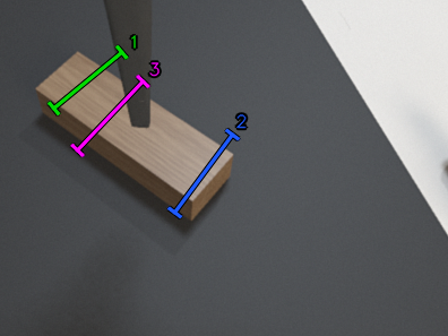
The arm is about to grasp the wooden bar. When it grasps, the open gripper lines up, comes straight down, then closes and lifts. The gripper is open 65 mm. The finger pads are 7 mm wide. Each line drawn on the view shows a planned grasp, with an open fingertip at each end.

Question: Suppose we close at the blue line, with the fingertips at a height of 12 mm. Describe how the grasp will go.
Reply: It's held firmly, and lifts cleanly.
